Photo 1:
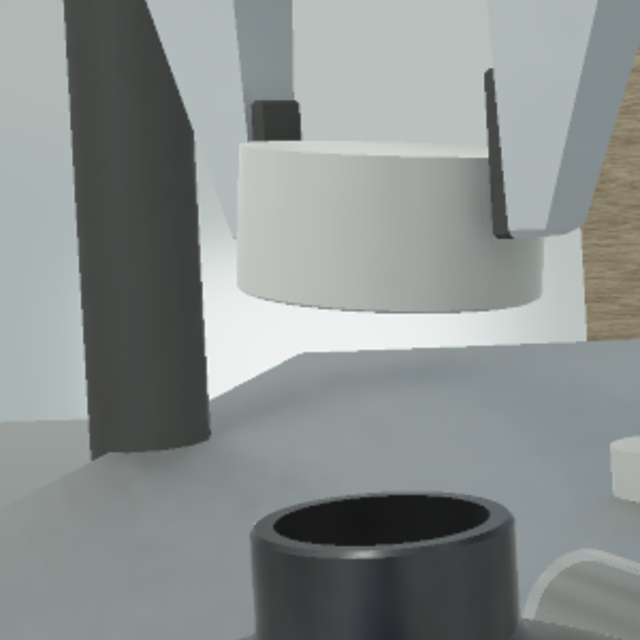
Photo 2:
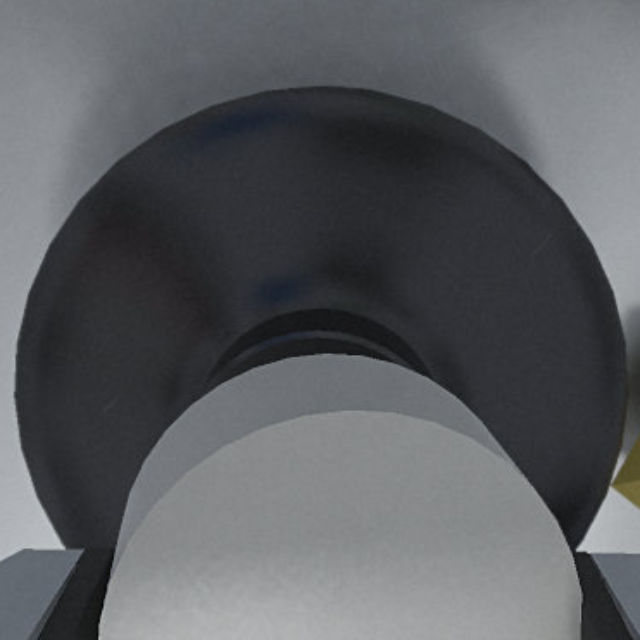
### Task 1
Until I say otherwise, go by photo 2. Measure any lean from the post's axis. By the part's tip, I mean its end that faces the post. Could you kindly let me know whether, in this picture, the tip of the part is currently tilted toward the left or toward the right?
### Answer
The tip is tilted toward the left.
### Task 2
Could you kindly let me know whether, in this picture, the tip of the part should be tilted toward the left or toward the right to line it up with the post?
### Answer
The tip should be tilted toward the right.
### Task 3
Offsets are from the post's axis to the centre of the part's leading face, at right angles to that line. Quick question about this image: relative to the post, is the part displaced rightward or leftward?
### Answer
It's displaced rightward.
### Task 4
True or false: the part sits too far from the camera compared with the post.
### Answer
False
